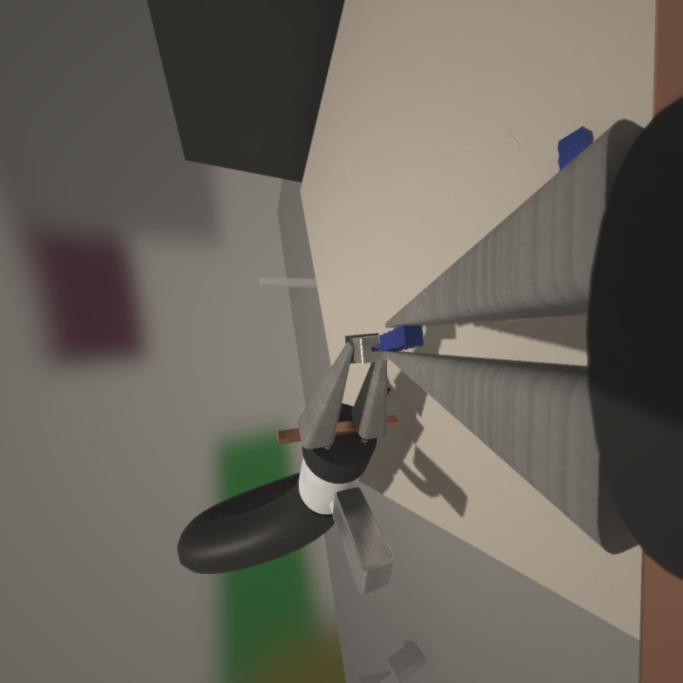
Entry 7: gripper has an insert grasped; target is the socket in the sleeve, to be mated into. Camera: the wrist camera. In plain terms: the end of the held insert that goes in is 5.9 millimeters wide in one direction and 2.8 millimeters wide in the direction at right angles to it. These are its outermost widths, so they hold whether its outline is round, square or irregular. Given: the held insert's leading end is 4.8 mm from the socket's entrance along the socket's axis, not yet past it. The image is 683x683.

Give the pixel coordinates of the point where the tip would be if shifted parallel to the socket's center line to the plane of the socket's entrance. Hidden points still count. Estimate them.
(375,346)
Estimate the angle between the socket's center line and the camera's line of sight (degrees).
26°
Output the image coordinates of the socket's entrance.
(375,349)
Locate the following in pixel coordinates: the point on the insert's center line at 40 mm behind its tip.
(409,336)
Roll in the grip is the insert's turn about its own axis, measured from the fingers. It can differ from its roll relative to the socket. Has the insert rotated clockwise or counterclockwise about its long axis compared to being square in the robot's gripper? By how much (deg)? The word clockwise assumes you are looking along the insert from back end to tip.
Unclear from this view: probably between 4° clockwise and 24° counterclockwise. I'd look again from closer, or from another side.
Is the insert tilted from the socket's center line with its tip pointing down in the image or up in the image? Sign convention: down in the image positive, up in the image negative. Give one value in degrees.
8
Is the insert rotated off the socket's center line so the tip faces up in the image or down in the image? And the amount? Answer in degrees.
Down, 8°
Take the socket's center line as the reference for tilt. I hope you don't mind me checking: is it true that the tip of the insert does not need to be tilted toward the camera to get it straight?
No
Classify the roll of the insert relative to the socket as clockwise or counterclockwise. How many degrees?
Unclear from this view: probably between 18° clockwise and 10° counterclockwise. A closer look or another angle would help.
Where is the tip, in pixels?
(379,346)
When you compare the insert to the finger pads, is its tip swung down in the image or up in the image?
Down
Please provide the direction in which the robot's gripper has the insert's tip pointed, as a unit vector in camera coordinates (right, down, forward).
[-0.20, 0.14, 0.97]
